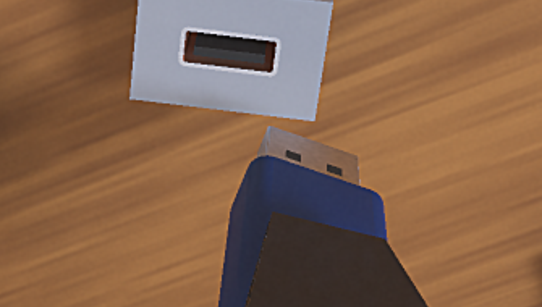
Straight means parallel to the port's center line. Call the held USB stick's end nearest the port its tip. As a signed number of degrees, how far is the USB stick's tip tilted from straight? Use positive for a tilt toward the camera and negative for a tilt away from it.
-2°
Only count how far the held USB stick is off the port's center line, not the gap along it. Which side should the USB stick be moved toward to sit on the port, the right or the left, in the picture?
left
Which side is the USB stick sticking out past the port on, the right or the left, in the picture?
right
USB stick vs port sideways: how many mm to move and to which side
11.0 mm, left
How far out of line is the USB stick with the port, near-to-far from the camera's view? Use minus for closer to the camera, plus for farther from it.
+6.8 mm
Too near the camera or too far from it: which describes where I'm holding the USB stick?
Too far from it.
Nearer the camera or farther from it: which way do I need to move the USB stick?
Nearer the camera.
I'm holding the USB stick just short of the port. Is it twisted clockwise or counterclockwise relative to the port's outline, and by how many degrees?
Clockwise, 13 degrees.
